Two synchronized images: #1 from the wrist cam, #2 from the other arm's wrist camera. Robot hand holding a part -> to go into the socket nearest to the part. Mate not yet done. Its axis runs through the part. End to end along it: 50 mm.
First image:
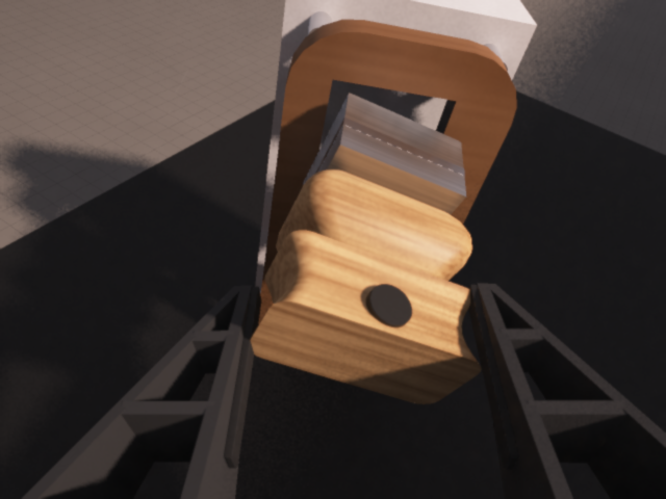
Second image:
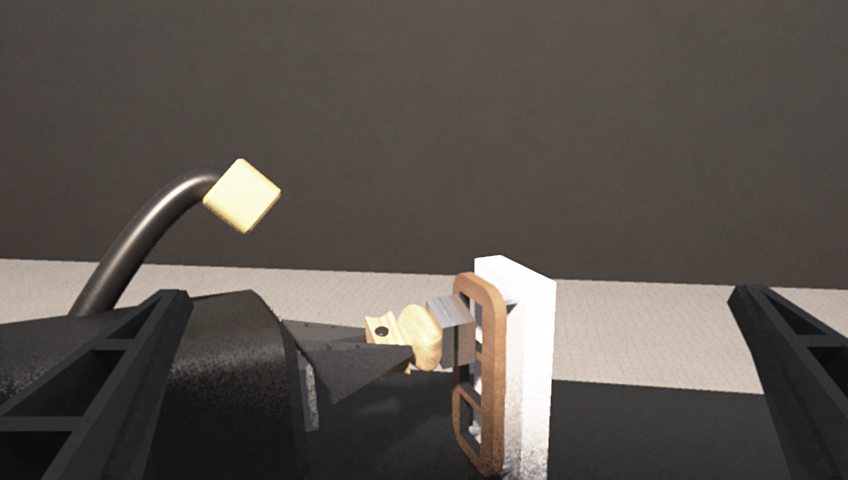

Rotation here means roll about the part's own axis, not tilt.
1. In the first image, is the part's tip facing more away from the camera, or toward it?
away
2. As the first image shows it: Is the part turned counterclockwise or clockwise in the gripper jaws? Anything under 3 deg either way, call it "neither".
clockwise
